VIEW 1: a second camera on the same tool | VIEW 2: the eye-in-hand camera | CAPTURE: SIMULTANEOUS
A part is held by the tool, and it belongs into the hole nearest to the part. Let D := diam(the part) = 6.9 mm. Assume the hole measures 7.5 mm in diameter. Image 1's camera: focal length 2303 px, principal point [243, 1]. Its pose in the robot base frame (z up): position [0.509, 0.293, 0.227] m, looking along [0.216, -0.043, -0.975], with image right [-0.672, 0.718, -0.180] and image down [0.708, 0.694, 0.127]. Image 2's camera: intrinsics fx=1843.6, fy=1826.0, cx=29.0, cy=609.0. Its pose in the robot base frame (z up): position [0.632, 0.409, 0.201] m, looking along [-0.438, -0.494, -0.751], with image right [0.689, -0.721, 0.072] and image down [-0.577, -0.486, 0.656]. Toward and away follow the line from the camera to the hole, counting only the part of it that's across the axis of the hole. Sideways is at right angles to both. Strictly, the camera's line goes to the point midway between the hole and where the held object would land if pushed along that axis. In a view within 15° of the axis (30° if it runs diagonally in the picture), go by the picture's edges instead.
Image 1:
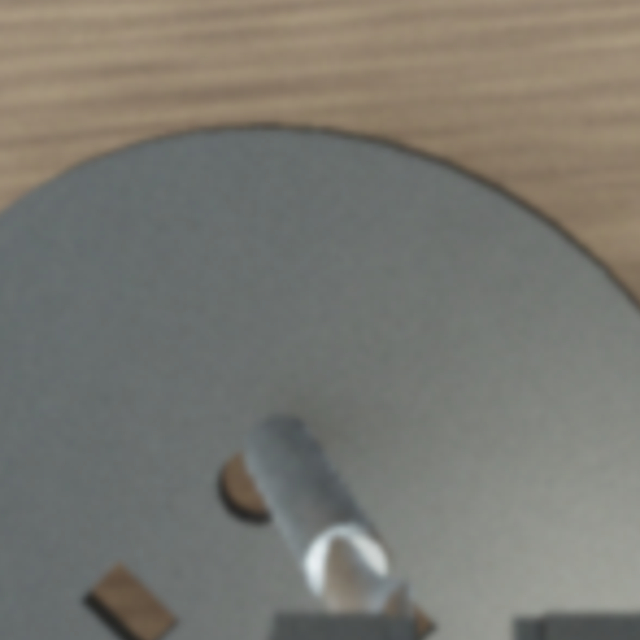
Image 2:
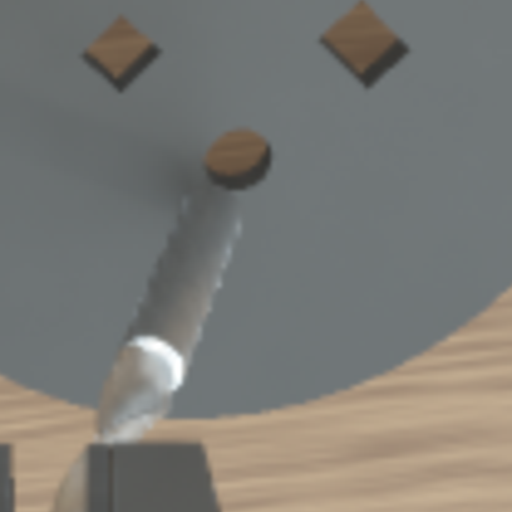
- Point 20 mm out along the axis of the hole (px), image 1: [214, 564]
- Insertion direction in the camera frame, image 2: [-0.07, -0.66, 0.75]
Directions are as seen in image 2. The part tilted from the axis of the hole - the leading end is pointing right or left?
Right
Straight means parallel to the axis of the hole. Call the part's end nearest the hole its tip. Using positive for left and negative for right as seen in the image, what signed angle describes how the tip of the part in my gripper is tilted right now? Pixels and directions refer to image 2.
-19°
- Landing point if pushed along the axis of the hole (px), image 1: [282, 441]
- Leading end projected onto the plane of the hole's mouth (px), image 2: [211, 200]
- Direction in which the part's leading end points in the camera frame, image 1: [-0.16, -0.11, 0.98]
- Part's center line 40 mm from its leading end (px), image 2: [130, 414]
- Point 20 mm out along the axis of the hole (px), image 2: [269, 252]
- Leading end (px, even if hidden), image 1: [278, 448]
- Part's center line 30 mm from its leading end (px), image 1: [344, 558]
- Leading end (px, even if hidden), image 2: [214, 209]
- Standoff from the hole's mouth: 2.2 mm
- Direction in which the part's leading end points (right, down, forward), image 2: [0.27, -0.65, 0.71]
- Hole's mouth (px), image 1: [254, 488]
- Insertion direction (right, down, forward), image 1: [0.18, -0.13, 0.98]
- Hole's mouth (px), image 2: [238, 160]
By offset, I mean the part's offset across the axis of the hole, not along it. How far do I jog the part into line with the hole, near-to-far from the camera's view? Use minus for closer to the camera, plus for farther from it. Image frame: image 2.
-3.6 mm
